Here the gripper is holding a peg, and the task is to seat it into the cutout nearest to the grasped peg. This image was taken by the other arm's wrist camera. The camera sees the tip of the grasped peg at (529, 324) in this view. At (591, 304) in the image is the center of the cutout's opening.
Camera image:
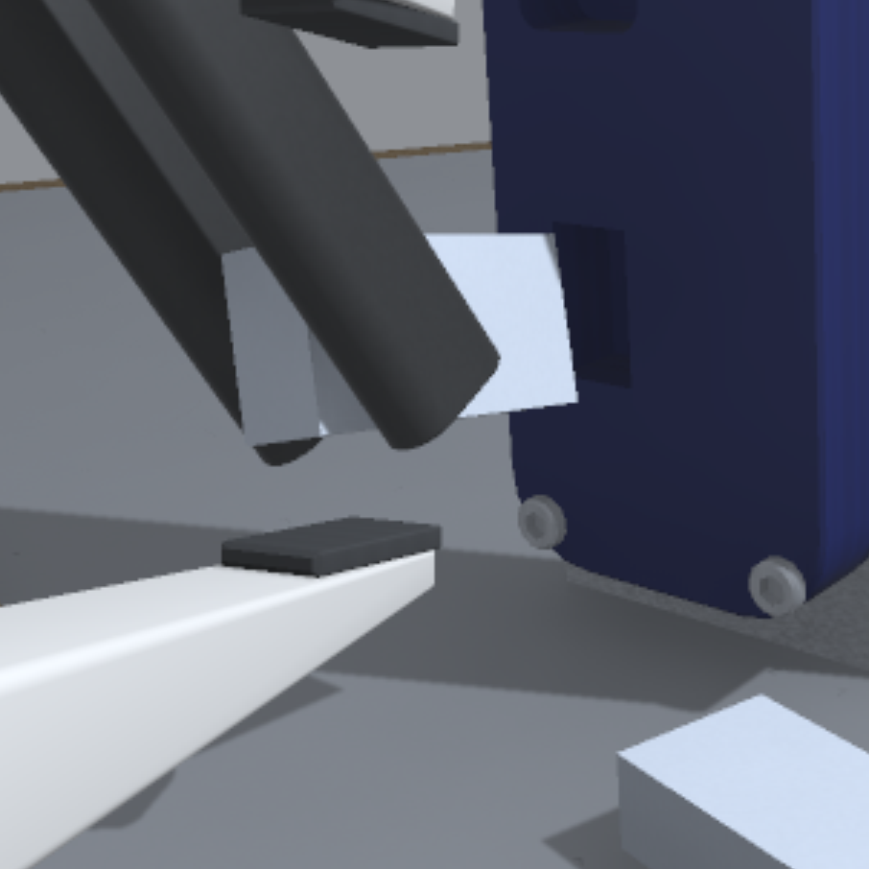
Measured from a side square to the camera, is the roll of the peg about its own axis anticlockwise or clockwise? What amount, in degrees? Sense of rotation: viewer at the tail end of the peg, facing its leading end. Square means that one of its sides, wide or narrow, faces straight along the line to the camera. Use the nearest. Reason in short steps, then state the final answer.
Across its leading end, its midline runs from (517, 241) to (540, 407)
Square to the camera, that would run from (523, 240) to (535, 407)
So it's rolled about 5° anticlockwise
=> anticlockwise, 5 degrees

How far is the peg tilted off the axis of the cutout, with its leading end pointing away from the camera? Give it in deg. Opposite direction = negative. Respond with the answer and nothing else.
6

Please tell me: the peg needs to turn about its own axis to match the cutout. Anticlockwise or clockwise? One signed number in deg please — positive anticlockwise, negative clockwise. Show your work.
Across its leading end, its midline runs from (517, 241) to (540, 407)
Matched to the cutout, that would run from (535, 241) to (523, 406)
So it's rolled about 16° anticlockwise
=> -16

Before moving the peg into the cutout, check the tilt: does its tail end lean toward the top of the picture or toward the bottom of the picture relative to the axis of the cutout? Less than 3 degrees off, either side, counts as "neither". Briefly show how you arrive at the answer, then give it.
Leading end at (529, 324)
30 mm back along its center line: (328, 338)
If it were straight, that would be at (324, 400)
The difference has a component of 56.1 px toward the top of the picture
At about 10.5 px/mm, that's 56.1 / 10.5 = 5.3 mm
Its tail end leans asin(5.3 / 30) = 10° that way, so its leading end points toward the bottom of the picture
=> up
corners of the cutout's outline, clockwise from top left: (552, 221), (624, 230), (631, 389), (560, 374)
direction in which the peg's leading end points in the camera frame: [0.62, -0.04, 0.78]
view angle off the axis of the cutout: 42 degrees
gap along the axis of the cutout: 11.6 mm
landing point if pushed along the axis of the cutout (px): (596, 299)
